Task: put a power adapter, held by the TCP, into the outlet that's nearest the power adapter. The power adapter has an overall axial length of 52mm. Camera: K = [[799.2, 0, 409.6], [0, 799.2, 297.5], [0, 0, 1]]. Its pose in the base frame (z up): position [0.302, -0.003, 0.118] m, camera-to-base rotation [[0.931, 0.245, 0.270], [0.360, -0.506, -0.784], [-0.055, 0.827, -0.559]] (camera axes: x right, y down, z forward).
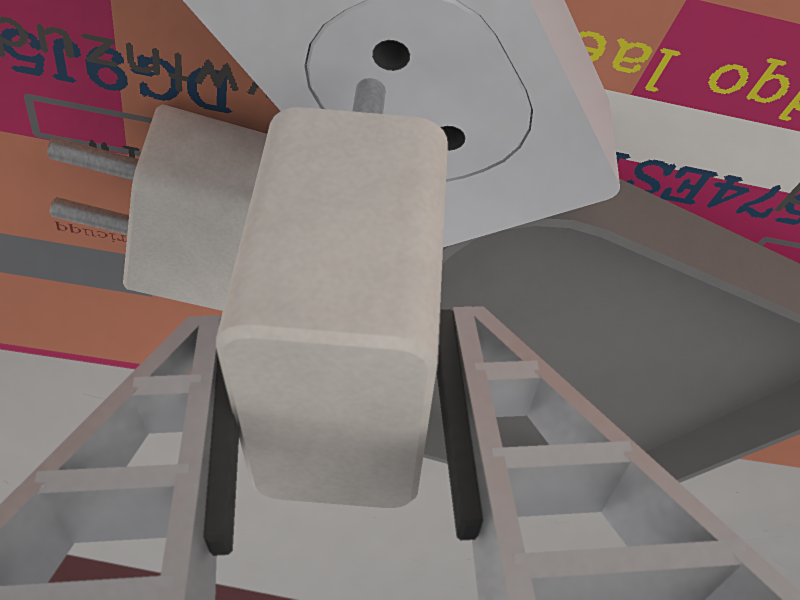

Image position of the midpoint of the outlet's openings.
[421, 99]
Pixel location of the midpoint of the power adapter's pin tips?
[370, 137]
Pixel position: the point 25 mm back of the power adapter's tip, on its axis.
[353, 261]
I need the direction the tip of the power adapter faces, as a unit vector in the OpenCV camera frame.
[0.06, -0.79, 0.60]
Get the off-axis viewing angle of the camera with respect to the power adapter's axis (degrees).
42
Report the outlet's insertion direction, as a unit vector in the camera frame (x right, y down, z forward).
[0.06, -0.83, 0.56]
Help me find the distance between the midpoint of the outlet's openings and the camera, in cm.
13.0 cm
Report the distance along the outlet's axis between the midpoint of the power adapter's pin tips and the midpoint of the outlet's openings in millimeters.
7.3 mm
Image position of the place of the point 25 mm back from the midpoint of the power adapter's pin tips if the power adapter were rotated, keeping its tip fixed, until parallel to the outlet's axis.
[355, 267]
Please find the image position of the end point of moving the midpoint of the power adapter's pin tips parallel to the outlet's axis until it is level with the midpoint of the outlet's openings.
[374, 105]
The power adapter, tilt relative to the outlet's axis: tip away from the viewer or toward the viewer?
Away
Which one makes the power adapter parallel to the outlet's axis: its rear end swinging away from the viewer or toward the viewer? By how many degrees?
3 deg away
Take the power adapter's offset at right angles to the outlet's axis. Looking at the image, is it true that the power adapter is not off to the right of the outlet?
Yes
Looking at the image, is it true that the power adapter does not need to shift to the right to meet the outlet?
No
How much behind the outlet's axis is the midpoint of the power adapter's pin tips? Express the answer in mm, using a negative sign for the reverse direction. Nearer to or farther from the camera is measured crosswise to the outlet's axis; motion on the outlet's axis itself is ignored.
2.3
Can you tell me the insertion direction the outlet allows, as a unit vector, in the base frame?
[0.00, 0.00, -1.00]
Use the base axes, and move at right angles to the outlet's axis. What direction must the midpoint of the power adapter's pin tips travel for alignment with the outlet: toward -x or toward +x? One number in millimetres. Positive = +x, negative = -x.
6.5
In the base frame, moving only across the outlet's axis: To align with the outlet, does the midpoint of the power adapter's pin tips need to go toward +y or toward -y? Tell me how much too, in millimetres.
4.3 mm +y
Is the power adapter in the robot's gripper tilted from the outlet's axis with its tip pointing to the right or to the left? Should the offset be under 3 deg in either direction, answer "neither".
neither
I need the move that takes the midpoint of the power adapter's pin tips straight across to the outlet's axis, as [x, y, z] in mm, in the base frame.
[6.5, 4.3, 0.0]
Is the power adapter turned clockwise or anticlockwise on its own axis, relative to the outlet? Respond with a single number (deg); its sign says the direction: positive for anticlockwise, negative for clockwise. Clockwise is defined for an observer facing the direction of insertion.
-32
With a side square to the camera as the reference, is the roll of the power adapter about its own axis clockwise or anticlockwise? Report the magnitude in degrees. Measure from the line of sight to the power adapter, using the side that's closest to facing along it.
5 deg anticlockwise
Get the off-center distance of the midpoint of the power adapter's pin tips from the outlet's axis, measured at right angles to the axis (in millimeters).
7.8
